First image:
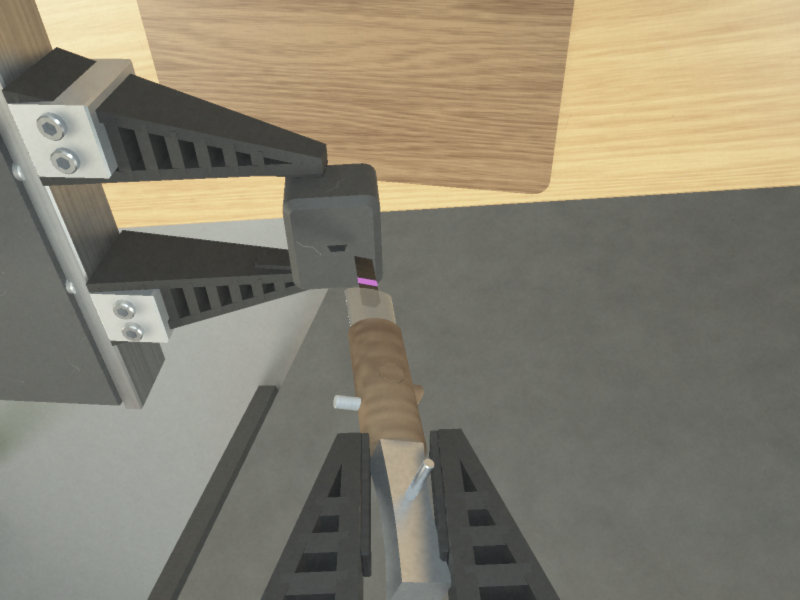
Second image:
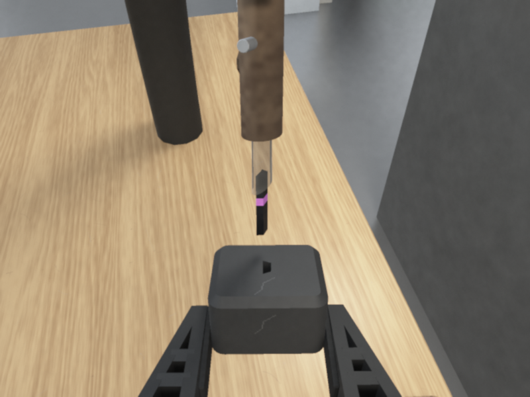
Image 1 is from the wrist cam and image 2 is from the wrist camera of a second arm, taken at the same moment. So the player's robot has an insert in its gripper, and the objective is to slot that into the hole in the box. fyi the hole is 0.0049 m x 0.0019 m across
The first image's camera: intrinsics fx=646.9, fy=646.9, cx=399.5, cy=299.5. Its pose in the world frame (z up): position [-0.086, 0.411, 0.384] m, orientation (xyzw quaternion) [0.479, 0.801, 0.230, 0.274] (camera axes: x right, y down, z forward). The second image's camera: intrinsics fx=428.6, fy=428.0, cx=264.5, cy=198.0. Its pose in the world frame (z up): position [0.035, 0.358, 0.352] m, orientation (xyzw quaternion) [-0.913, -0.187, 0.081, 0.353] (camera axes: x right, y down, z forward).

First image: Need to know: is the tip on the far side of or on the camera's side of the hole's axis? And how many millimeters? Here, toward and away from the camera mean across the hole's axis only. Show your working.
The first image: tip at (362, 260), hole at (337, 248)
The second image: tip at (262, 231), hole at (267, 266)
Let g be the gap along the axis, d the offset away from the first image's camera, and s the offset to the right in the first image
s ≈ 5.5 mm
In the first image it looks 2.7 mm out along the axis: 0.6 g + 0.8 d - 0.02 s = 2.7
In the second image it looks 8.3 mm out along the axis: 0.78 g - 0.01 d + 0.63 s = 8.3
Solving: g = 6.2 mm, d = -1.1 mm
Answer: camera's side, 1.1 mm
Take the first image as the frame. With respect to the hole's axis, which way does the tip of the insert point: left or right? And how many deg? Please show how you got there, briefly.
Tip at (362, 260)
50 mm back along its center line: (393, 438)
If it were straight, that would be at (375, 440)
The difference has a component of 17.9 px right
At about 5.92 px/mm, that's 17.9 / 5.92 = 3.0 mm
Its rear end leans asin(3.0 / 50) = 3° that way, so its tip points left
Answer: left, 3°
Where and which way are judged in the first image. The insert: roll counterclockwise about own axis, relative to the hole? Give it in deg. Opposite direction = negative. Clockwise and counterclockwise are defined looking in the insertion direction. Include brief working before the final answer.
Across its tip, its midline runs from (353, 258) to (370, 261)
Matched to the hole, that would run from (353, 260) to (371, 259)
So it's rolled about 20° clockwise
Answer: -20
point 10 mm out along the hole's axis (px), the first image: (338, 275)
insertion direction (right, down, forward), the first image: [-0.09, -0.66, 0.75]
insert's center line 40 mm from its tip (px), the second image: (261, 56)
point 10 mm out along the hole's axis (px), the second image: (267, 231)
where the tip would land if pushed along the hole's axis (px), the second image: (262, 252)
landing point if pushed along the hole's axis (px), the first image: (361, 243)
